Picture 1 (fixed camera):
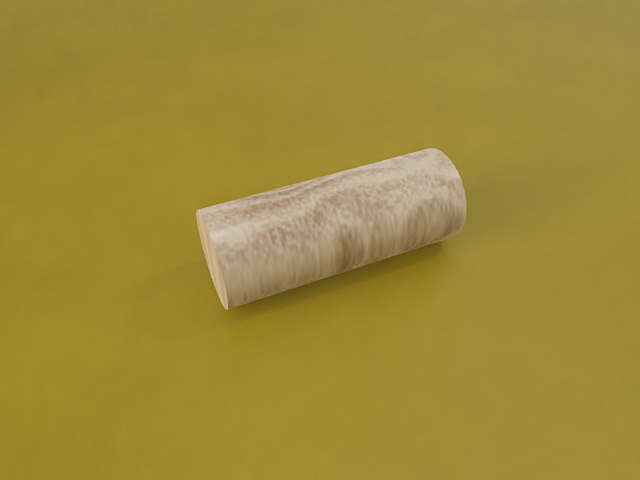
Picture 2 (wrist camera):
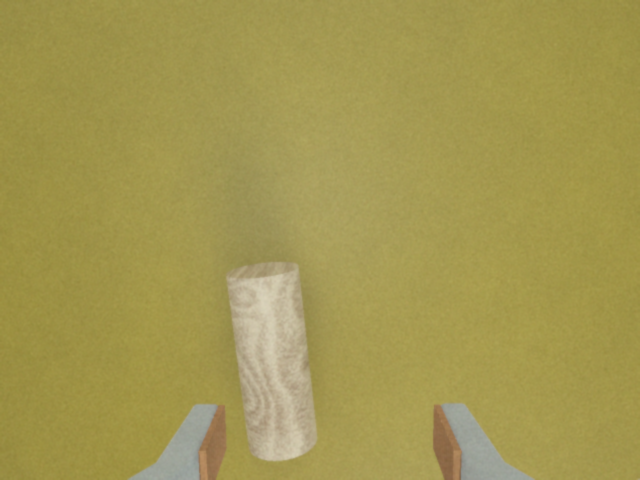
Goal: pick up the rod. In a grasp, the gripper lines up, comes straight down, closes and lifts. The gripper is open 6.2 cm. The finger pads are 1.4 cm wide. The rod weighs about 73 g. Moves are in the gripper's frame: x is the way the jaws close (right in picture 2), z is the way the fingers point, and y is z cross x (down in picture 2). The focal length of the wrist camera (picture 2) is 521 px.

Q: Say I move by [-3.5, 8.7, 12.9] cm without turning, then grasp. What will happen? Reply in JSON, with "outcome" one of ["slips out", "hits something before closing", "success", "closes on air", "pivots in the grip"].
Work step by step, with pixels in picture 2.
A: Open fingertips: [213, 452] and [321, 452]
Their height above the table: 2.1 cm
Way in: clear.
The fingers overlap it by 1.8 cm from their tips.
They meet a corner or a slope.
That's too steep for friction to hold.
Answer: {"outcome": "slips out"}

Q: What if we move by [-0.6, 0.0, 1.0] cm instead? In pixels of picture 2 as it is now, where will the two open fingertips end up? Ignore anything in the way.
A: [212, 409] and [406, 409]

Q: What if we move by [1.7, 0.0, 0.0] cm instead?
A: [283, 426] and [490, 425]

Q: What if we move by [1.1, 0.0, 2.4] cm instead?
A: [269, 391] and [449, 390]

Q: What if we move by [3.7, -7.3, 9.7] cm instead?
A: [340, 172] and [475, 170]

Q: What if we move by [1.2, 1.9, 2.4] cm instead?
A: [275, 443] and [453, 443]

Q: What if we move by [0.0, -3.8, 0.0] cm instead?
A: [221, 304] and [436, 302]

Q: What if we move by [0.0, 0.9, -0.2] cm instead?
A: [226, 458] and [433, 458]
